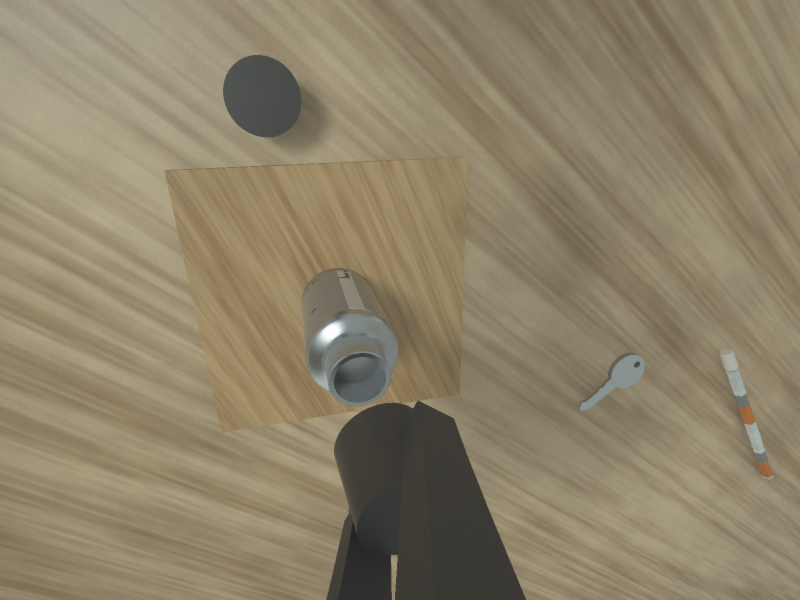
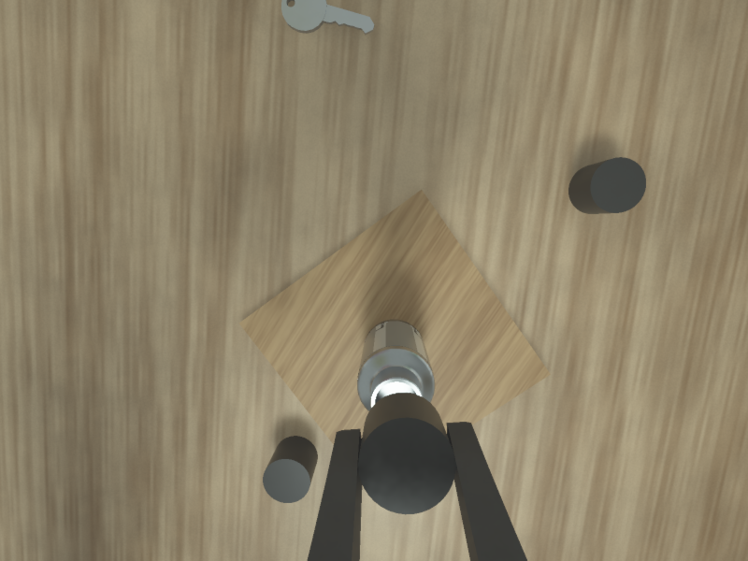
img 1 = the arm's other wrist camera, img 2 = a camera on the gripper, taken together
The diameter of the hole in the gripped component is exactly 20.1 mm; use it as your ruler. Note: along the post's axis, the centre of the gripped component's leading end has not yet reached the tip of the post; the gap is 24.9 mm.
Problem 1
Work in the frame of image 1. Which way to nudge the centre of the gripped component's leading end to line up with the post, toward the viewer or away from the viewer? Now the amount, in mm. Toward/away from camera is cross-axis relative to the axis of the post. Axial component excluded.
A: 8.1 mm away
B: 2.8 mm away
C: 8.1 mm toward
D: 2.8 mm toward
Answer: D
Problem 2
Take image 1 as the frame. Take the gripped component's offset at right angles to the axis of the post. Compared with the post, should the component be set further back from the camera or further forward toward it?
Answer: Further forward
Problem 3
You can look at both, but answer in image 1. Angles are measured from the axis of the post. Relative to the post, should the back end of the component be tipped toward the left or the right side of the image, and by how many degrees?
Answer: Toward the left side, 5 degrees
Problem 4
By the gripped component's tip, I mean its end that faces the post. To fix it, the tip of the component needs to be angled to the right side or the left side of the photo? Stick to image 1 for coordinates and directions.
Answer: It needs to be angled to the right side.
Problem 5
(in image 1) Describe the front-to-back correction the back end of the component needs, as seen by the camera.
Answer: Leaning toward the camera
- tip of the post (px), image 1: (360, 380)
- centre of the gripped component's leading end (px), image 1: (380, 440)
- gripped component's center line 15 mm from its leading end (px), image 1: (400, 487)
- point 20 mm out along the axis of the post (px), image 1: (371, 421)
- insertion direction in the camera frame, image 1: [-0.23, -0.36, 0.90]
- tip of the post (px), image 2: (396, 403)
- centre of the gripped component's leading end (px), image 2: (403, 431)
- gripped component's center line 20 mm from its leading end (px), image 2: (406, 461)
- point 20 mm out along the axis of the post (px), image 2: (398, 431)
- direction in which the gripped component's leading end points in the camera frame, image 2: [0.03, -0.01, 1.00]
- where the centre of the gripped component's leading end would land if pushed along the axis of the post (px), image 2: (400, 396)
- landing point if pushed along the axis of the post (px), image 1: (364, 387)
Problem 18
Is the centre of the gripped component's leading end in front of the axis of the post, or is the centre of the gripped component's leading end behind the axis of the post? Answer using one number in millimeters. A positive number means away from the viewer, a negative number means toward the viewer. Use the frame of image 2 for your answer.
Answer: -2.4
